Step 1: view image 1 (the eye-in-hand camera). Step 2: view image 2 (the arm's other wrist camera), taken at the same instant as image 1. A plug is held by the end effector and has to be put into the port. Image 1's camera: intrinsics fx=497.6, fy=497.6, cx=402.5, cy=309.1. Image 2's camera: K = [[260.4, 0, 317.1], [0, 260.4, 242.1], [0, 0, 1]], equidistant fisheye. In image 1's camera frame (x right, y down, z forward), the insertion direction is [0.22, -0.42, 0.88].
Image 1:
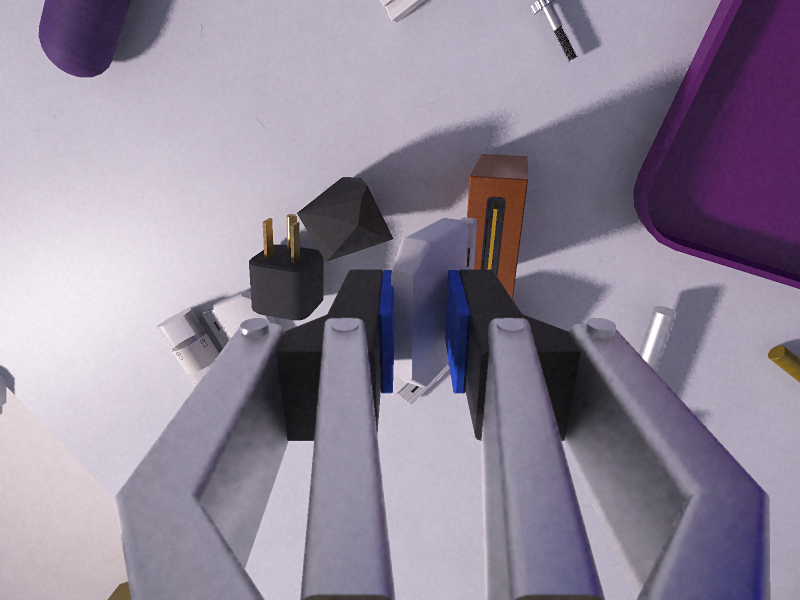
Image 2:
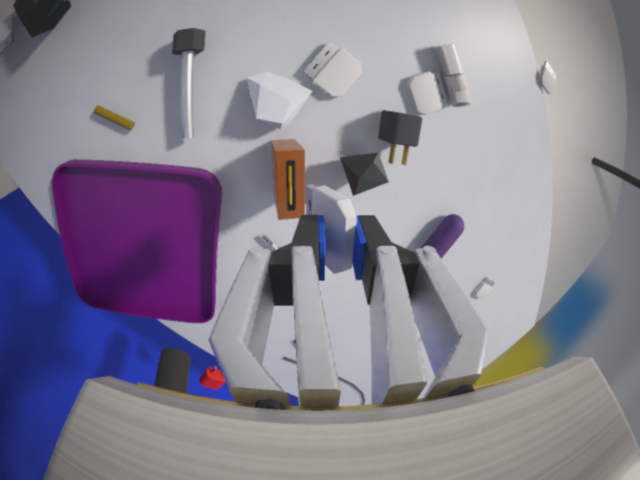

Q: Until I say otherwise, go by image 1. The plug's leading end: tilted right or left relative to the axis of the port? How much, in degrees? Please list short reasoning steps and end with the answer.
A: Leading end at (466, 275)
30 mm back along its center line: (414, 317)
If it were straight, that would be at (452, 325)
The difference has a component of 39.9 px left
At about 4.47 px/mm, that's 39.9 / 4.47 = 8.9 mm
Its tail end leans asin(8.9 / 30) = 17° that way, so its leading end points right
Final answer: right, 17°
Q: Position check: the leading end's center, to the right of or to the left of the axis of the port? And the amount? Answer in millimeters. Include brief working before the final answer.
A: Leading end at (466, 275), port at (491, 247)
Gap along the axis ≈ 36.7 mm
Pushed straight in, it lands at (478, 236)
Its miss has a component of 15.6 px left
Scale that way ≈ 2.97 px/mm
Offset = 15.6 / 2.97 = 5.3 mm
Final answer: left, 5.3 mm
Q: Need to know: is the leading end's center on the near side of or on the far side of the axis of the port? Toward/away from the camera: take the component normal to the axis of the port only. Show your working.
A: Image 1: leading end at (466, 275), port at (491, 247)
Image 2: leading end at (309, 214), port at (290, 186)
Let g be the gap along the axis, d the offset away from image 1's camera, and s the offset to the right in image 1
s ≈ -5.2 mm
In image 1 it looks 8.7 mm out along the axis: 0.31 g + 0.95 d + 0.05 s = 8.7
In image 2 it looks 16.9 mm out along the axis: 0.34 g - 0.84 d - 0.43 s = 16.9
Solving: g = 36.8 mm, d = -2.6 mm
Final answer: near side
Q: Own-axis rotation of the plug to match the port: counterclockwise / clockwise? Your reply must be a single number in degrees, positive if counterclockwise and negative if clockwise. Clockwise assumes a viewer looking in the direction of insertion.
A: -1
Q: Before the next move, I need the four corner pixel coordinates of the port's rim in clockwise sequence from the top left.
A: (489, 198), (503, 199), (493, 292), (480, 291)
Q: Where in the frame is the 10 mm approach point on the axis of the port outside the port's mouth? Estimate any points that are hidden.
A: (489, 257)
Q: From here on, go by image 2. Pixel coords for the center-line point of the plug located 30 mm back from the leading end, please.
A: (342, 239)
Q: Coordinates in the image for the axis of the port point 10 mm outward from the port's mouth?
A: (293, 191)
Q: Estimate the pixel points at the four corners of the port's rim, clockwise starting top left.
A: (286, 161), (294, 160), (295, 209), (287, 210)
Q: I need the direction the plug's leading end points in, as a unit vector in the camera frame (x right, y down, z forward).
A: [-0.50, -0.45, 0.74]
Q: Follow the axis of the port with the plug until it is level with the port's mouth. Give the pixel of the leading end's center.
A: (298, 190)
